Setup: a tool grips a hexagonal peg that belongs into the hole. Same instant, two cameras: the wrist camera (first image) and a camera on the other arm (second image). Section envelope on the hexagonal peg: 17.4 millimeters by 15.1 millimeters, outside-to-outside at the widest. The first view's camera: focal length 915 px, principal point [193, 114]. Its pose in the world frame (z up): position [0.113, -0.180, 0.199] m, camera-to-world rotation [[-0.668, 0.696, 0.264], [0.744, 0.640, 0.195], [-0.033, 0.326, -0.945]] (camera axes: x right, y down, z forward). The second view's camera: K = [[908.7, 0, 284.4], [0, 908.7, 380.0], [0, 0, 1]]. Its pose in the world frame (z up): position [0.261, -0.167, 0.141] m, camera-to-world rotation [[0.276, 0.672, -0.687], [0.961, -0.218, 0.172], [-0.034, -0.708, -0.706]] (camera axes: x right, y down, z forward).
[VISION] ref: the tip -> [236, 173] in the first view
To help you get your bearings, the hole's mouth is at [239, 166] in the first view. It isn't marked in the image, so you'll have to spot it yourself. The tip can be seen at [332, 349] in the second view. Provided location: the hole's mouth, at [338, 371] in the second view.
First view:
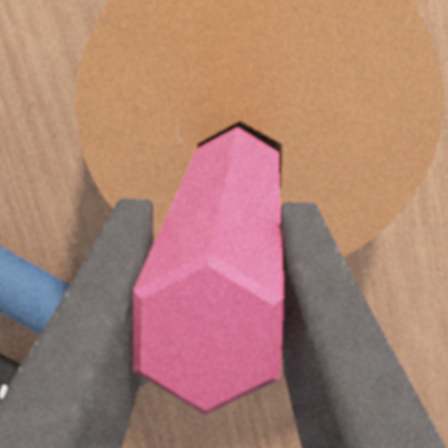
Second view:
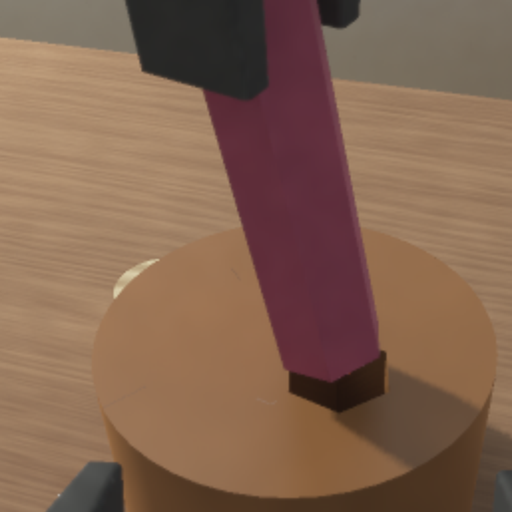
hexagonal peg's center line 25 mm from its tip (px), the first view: [230, 207]
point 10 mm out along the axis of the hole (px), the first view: [240, 187]
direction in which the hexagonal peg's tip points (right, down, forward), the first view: [0.08, -0.15, 0.99]
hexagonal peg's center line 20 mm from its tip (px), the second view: [307, 246]
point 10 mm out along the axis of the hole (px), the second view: [338, 325]
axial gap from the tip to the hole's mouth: 5 mm
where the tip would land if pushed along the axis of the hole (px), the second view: [332, 372]
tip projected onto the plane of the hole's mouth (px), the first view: [236, 163]
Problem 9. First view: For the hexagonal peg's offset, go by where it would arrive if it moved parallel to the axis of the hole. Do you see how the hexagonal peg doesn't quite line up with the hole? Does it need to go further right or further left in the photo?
It needs to go further right.
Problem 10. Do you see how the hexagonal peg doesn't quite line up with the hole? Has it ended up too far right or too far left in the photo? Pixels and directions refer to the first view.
It's ended up too far left.
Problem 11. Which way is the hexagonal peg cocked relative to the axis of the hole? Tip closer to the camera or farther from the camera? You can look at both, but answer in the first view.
farther
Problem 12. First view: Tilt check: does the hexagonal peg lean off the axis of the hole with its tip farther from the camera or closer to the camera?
farther
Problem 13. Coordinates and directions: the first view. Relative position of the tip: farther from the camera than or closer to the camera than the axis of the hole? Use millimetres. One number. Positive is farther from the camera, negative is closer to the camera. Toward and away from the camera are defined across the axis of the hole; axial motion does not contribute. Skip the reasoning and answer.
-1
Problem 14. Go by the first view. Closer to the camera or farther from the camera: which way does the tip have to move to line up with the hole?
farther
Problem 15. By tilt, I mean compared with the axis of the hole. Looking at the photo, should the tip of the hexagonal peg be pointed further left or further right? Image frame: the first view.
It should be pointed further left.
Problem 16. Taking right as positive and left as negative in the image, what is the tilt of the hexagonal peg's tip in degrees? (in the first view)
3°
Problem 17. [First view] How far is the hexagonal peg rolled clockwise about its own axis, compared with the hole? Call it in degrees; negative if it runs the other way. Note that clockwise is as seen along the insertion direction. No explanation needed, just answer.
1
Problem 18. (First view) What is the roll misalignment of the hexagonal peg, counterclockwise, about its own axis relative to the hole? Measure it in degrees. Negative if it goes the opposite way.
-1
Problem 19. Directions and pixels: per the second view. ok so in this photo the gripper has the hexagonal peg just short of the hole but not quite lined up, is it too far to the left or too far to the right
too far to the left
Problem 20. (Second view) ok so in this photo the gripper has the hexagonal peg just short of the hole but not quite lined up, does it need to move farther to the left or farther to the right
farther to the right
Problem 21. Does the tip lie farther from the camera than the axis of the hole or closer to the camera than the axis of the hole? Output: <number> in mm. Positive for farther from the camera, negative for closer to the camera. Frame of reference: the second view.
0
